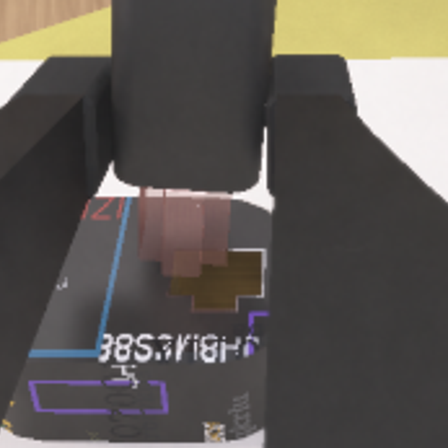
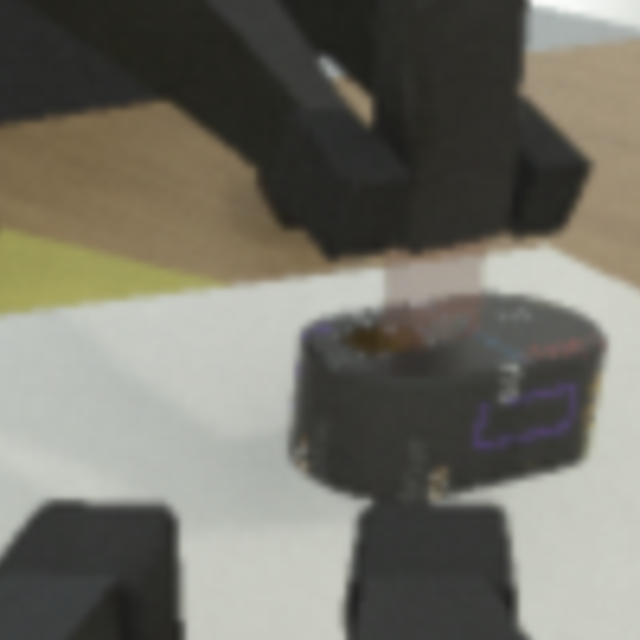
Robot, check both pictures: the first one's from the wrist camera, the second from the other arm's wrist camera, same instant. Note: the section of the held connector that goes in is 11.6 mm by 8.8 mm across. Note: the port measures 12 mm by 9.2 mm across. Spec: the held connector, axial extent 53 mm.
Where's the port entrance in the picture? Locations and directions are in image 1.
(217, 272)
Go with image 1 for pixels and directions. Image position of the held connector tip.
(184, 244)
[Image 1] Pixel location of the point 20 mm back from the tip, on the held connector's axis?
(189, 129)
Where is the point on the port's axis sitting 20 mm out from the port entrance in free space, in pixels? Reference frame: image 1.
(209, 161)
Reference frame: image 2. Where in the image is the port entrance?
(387, 341)
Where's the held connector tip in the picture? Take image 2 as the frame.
(429, 334)
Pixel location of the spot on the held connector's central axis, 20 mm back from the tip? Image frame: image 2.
(440, 195)
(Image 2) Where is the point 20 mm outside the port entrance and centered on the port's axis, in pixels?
(403, 199)
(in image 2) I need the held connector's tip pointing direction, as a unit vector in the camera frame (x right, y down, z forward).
[-0.06, 0.92, 0.40]
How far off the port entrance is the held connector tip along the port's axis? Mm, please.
1.6 mm
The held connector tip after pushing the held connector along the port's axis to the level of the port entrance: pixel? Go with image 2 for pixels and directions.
(428, 345)
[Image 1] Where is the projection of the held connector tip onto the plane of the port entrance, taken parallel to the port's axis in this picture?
(185, 252)
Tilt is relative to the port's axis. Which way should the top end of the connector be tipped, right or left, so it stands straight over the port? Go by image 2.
It should be tipped right.
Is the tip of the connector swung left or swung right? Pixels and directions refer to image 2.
It's swung right.
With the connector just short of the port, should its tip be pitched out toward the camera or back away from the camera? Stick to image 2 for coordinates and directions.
Out toward the camera
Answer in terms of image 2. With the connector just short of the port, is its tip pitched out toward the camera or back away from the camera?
Back away from the camera
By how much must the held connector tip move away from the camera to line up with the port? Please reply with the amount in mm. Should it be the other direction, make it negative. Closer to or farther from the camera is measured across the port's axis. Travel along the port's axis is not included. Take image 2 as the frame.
-0.4
